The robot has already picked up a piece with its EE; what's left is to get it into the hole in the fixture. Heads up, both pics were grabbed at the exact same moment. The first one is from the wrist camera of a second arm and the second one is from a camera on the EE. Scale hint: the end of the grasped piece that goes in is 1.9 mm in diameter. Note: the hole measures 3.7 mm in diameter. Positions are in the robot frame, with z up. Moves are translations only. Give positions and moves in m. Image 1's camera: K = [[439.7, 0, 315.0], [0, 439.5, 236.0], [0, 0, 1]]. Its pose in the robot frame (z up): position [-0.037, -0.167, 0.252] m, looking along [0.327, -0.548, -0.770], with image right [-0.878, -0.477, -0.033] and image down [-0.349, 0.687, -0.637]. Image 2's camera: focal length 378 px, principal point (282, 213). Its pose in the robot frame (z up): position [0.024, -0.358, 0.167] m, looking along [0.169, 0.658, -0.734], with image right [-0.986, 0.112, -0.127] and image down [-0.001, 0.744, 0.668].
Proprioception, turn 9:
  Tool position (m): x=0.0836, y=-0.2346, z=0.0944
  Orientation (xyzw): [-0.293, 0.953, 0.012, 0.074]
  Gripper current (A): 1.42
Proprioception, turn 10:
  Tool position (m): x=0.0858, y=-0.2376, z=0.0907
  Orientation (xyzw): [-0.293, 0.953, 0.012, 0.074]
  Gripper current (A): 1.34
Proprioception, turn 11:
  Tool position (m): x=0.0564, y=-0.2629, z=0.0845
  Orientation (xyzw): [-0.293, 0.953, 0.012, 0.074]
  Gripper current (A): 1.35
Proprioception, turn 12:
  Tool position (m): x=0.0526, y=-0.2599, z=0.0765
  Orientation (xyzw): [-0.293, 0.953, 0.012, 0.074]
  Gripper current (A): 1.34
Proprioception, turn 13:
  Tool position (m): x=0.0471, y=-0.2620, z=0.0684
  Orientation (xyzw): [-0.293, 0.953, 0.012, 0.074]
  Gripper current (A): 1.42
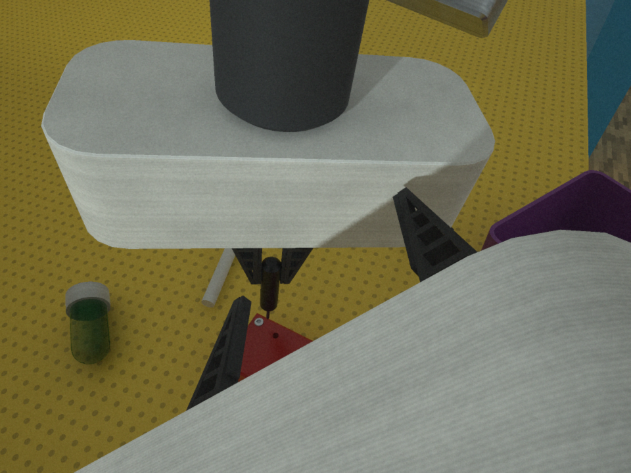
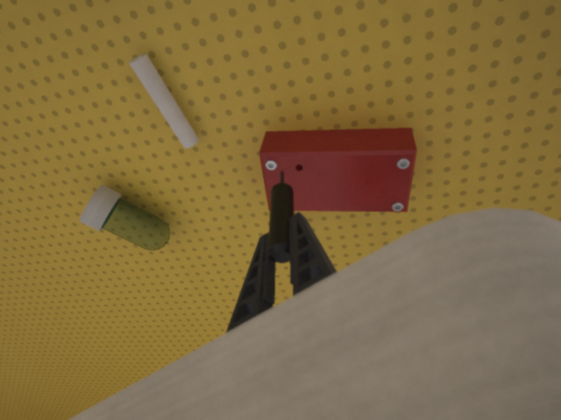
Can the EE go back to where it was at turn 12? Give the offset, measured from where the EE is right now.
x=0.0055, y=0.0021, z=0.0081

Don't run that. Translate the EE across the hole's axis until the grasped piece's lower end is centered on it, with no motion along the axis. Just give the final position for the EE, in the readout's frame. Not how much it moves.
x=0.0403, y=-0.2582, z=0.0684

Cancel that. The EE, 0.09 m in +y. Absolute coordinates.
x=0.0471, y=-0.1720, z=0.0684
